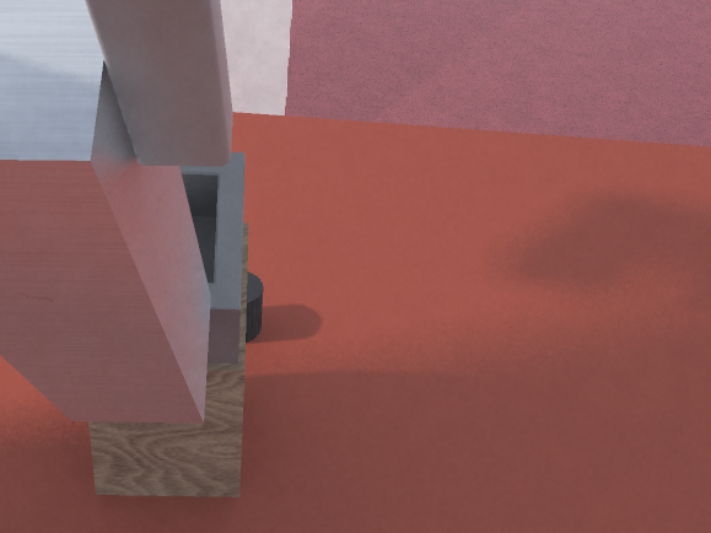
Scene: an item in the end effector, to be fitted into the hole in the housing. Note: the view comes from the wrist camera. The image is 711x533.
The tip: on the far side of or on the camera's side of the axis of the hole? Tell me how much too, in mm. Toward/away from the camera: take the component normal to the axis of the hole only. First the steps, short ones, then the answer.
Tip at [143, 356], hole at [157, 224]
Gap along the axis ≈ 8.6 mm
Pushed straight in, it lands at [146, 365]
Its miss has a component of 134.0 px towards the camera
Scale that way ≈ 3.65 px/mm
Offset = 134.0 / 3.65 = 36.7 mm
So: 36.7 mm to the camera's side

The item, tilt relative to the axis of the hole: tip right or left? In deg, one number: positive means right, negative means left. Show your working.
Tip at [143, 356]
50 mm back along its center line: [104, 286]
If it were straight, that would be at [121, 288]
The difference has a component of 16.0 px left
At about 5.36 px/mm, that's 16.0 / 5.36 = 3.0 mm
Its tail end leans asin(3.0 / 50) = 3° that way, so its tip points right
So: +3

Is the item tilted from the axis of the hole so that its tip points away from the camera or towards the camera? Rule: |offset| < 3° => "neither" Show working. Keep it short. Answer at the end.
Tip at [143, 356]
50 mm back along its center line: [104, 286]
If it were straight, that would be at [121, 288]
The difference has a component of 6.5 px away from the camera
At about 4.95 px/mm, that's 6.5 / 4.95 = 1.3 mm
Its tail end leans asin(1.3 / 50) = 1° that way, so its tip points towards the camera
So: neither

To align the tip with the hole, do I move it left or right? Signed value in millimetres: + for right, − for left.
+10.9
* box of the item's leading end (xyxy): [71, 294, 210, 423]
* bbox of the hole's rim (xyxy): [92, 170, 218, 281]
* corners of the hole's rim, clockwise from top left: [104, 170], [218, 174], [213, 281], [92, 278]
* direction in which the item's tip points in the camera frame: [0.02, 0.46, 0.89]
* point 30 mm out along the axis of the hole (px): [148, 175]
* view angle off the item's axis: 18°
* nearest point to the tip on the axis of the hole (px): [155, 211]
